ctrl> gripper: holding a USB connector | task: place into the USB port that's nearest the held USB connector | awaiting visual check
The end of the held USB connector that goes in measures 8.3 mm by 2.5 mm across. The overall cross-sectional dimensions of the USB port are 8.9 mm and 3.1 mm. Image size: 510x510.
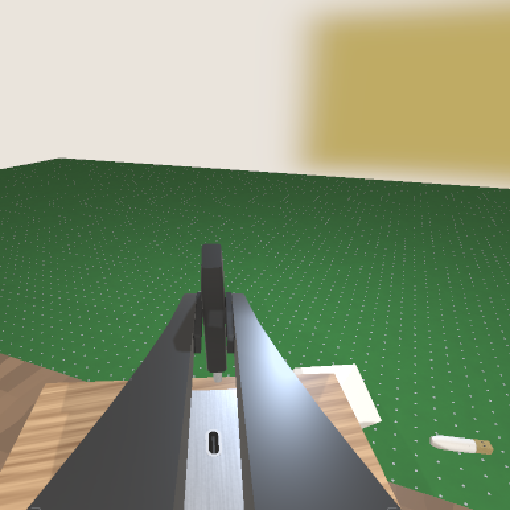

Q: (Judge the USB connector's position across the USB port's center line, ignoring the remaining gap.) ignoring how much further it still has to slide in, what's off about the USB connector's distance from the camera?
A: it's too far
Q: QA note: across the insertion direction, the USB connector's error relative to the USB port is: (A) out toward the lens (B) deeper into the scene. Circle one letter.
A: B
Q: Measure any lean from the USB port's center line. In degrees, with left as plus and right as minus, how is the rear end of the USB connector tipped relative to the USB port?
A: +2°
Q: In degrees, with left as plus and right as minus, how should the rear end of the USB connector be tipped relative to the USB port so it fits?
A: -2°
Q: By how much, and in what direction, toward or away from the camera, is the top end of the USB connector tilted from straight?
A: 11° toward the camera
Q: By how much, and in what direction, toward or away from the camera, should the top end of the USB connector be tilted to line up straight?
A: 11° away from the camera
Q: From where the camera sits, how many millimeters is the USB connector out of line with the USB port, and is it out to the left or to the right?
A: 1.5 mm, to the right
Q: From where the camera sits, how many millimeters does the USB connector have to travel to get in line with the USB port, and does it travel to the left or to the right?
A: 1.5 mm, to the left
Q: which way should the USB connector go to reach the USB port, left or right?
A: left
